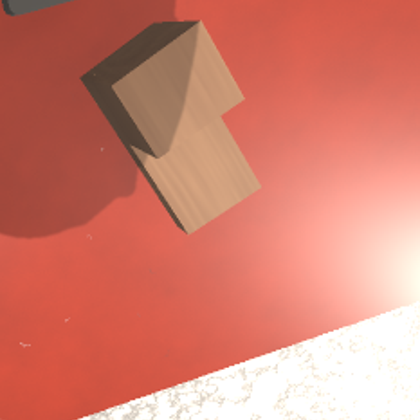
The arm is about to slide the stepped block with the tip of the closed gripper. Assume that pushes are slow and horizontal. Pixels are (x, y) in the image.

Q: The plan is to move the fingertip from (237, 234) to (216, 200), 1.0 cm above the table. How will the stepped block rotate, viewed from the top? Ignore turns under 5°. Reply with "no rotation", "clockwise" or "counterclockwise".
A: no rotation
